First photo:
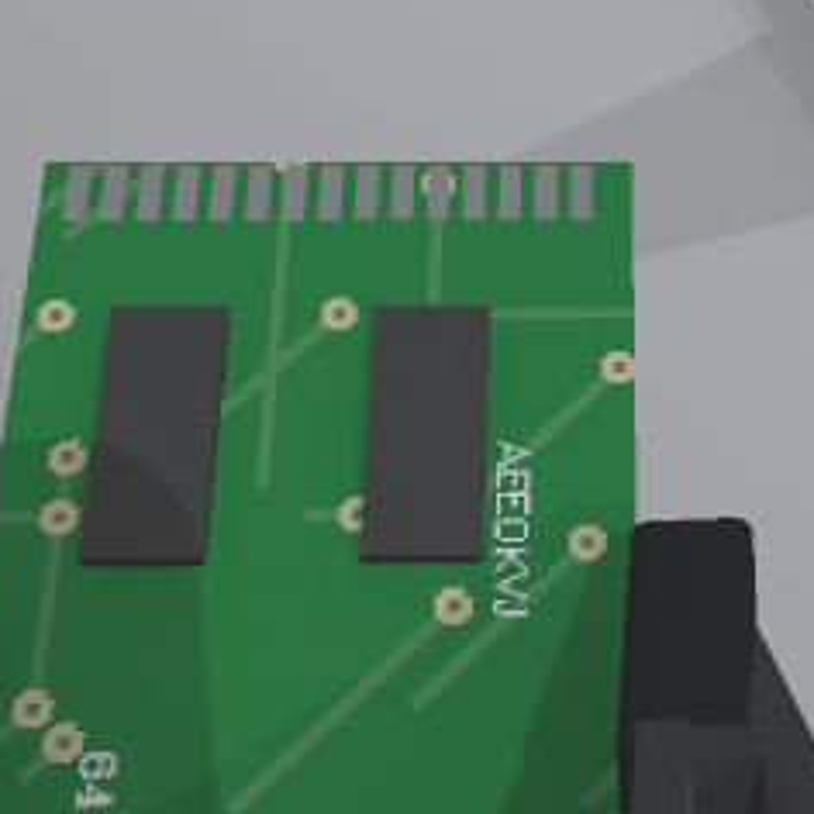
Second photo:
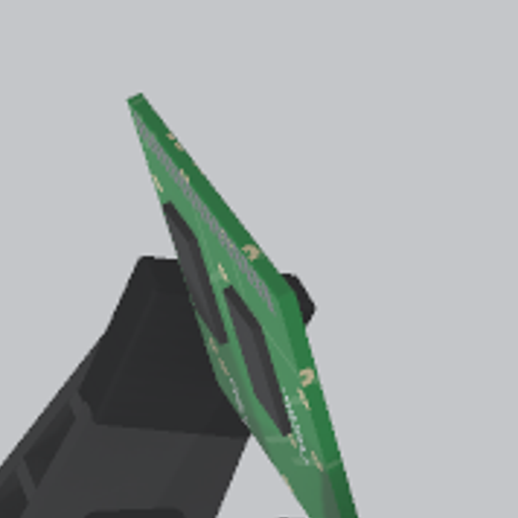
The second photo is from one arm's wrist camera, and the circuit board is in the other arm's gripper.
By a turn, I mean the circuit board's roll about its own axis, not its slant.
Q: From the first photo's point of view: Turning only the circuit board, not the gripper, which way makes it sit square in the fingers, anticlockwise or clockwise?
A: anticlockwise

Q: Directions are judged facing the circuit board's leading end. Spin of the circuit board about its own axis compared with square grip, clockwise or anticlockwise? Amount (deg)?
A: anticlockwise, 5 degrees

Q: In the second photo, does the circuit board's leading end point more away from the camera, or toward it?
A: toward

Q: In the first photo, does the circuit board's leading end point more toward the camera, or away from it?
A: away
